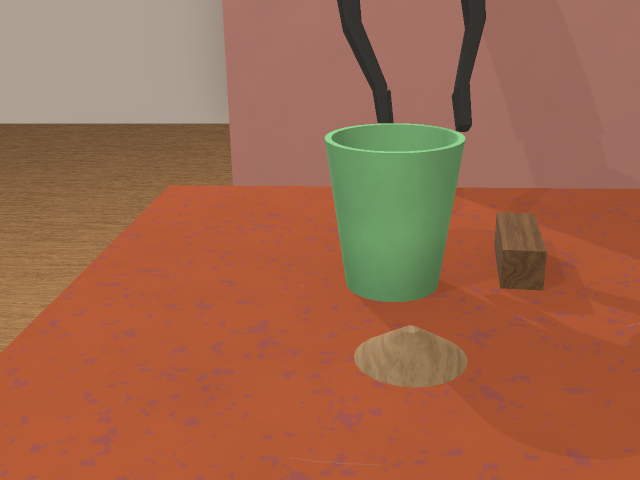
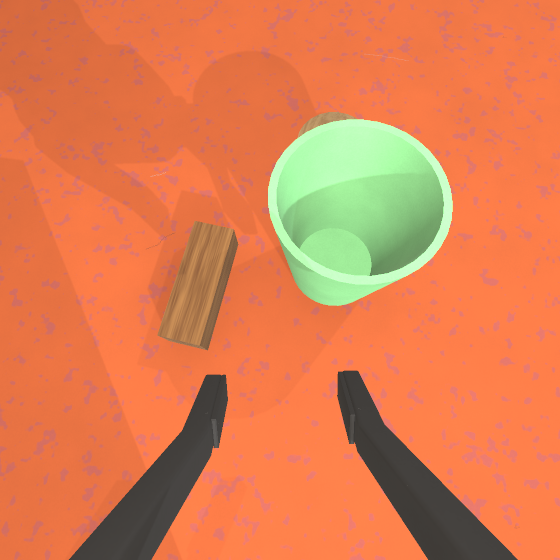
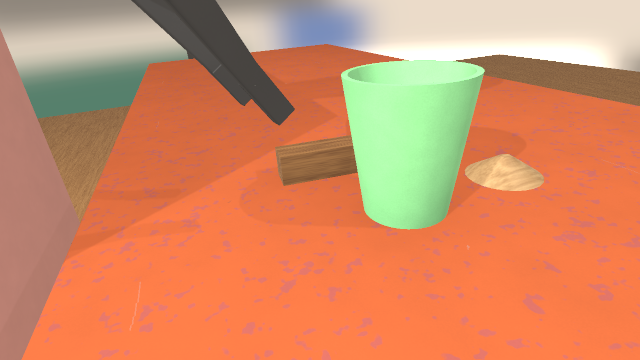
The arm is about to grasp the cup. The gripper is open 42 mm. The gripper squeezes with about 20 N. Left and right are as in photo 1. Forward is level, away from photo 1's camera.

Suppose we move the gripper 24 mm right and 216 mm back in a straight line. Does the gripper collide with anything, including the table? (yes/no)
yes
